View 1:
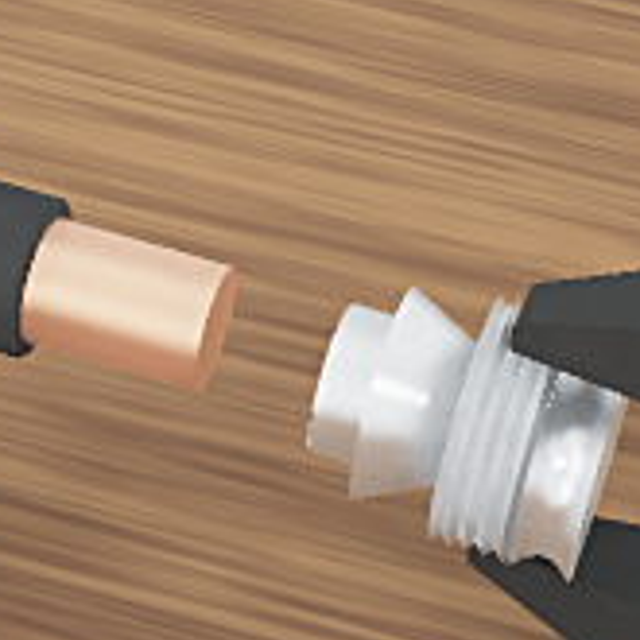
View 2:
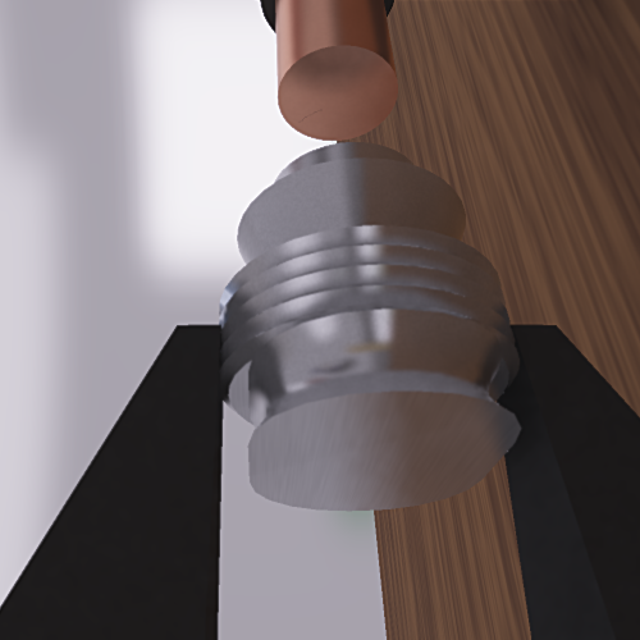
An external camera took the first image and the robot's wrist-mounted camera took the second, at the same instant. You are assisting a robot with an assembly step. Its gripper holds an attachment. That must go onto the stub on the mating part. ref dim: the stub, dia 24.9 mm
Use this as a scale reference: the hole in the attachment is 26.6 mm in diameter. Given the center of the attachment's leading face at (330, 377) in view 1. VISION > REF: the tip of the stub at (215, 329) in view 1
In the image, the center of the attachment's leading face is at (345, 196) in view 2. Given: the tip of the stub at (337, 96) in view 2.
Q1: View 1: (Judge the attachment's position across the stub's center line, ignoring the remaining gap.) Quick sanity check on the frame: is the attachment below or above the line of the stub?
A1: Below
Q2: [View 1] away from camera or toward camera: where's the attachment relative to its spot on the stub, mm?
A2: toward camera, 2.5 mm
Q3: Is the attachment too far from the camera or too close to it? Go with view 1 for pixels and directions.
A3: Too close to the camera, by 2.5 mm.
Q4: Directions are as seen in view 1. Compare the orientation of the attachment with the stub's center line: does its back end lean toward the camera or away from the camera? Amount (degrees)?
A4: 0°
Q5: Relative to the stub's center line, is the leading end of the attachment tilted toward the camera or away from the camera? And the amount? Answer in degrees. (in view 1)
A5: 0°
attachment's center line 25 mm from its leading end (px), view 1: (460, 415)
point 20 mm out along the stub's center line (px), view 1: (316, 358)
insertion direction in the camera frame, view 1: [-0.93, -0.26, 0.27]
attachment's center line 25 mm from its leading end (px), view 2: (356, 306)
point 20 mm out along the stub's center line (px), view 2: (343, 167)
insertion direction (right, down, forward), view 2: [0.00, -0.84, 0.55]
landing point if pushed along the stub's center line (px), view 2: (337, 110)
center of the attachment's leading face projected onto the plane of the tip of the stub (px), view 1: (209, 342)
